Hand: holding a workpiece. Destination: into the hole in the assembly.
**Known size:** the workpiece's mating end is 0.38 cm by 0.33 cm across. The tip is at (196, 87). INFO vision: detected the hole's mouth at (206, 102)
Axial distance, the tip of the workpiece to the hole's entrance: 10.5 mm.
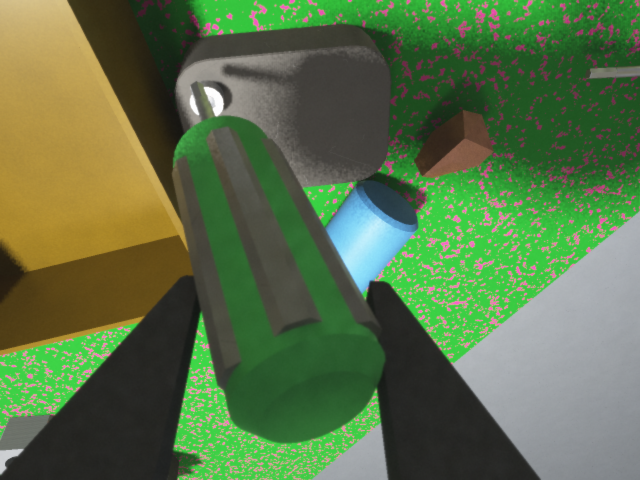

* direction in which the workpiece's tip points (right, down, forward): [-0.34, -0.63, 0.70]

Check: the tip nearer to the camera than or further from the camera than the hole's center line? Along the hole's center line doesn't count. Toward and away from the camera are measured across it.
nearer

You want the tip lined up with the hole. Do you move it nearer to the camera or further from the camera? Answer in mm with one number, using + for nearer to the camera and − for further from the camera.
-8.2

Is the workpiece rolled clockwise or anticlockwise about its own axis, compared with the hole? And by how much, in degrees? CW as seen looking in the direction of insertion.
6 degrees clockwise

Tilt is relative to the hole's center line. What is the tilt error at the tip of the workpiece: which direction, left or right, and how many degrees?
Left, 13°

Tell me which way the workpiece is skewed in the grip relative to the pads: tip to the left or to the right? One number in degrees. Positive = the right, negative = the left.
-18
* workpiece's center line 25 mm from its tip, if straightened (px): (188, 128)
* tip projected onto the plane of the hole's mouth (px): (199, 73)
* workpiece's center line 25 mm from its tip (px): (212, 130)
